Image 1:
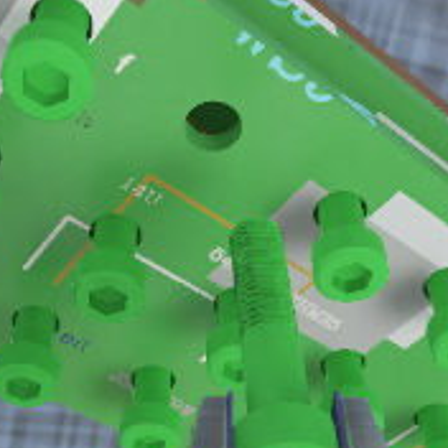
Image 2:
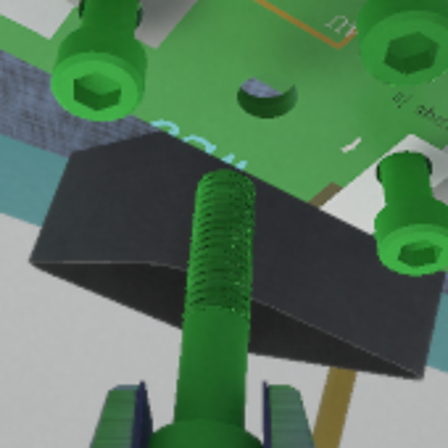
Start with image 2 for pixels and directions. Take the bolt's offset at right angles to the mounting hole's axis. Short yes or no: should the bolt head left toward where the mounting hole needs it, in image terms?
No
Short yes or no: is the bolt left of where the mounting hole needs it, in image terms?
Yes
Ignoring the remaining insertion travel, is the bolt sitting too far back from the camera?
No.
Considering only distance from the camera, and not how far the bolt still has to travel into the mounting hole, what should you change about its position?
Move it farther from the camera
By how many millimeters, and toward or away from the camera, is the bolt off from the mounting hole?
4.2 mm toward the camera.
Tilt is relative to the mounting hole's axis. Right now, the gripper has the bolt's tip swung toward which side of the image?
Right
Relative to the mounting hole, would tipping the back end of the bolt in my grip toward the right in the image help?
Yes
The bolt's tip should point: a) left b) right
a
